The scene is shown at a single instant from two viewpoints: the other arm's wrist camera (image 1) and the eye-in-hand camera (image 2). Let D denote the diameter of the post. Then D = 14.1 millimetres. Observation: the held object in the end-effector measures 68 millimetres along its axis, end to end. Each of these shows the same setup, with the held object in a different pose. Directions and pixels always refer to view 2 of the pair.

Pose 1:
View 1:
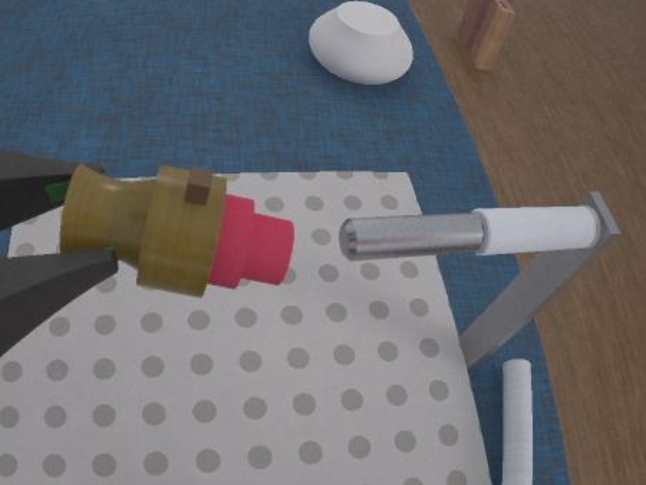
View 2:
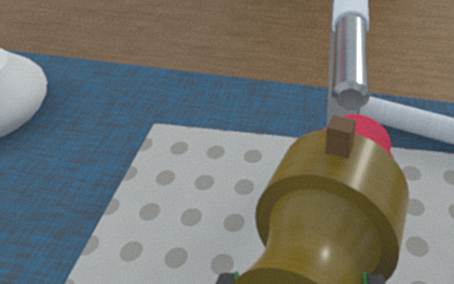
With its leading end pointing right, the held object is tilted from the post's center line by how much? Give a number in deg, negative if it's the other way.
13
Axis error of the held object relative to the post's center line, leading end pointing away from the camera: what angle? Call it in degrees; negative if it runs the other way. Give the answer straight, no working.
10
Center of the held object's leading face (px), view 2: (359, 140)
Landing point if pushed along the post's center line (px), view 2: (358, 101)

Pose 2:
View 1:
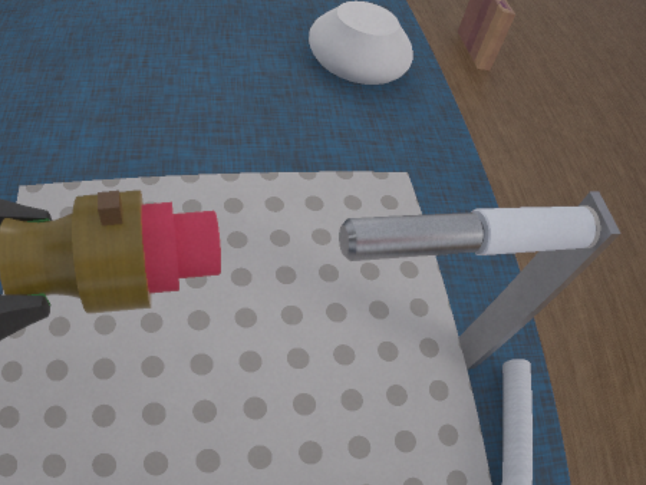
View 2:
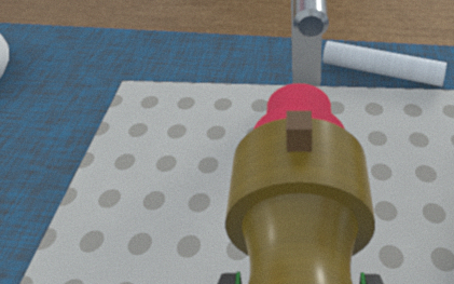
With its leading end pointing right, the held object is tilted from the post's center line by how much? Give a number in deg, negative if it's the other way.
0
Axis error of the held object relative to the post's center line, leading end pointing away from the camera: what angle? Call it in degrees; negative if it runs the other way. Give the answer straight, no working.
0
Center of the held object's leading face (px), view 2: (298, 106)
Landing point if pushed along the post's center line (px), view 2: (299, 33)

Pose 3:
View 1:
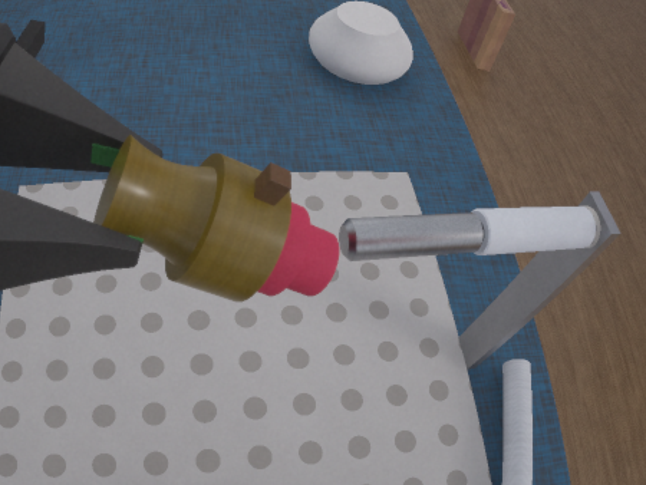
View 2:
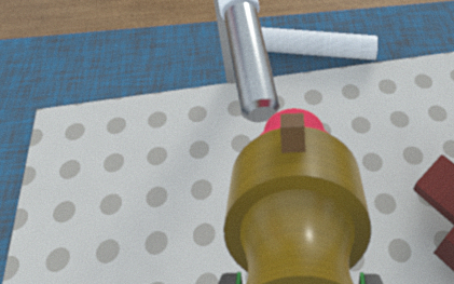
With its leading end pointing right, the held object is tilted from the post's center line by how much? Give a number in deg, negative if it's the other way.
8
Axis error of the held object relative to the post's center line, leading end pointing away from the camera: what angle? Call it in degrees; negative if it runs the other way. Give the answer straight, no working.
27
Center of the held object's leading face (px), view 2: (294, 133)
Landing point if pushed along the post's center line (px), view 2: (287, 107)

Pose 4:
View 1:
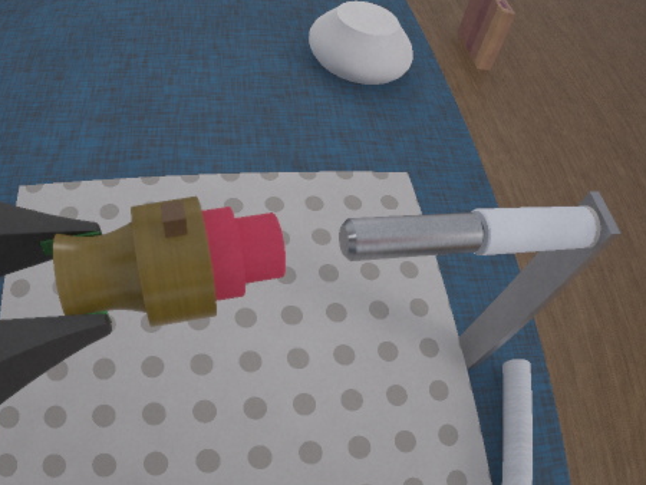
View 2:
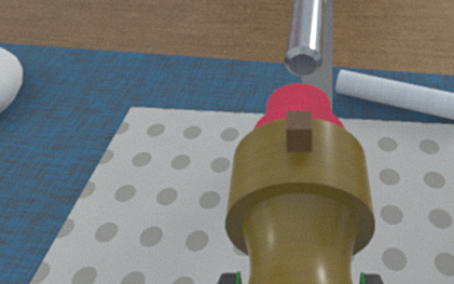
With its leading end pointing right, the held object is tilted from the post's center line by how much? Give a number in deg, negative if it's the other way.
-4
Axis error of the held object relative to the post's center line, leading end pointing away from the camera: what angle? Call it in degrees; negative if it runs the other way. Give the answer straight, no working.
-2
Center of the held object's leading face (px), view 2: (298, 106)
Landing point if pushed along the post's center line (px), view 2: (302, 65)
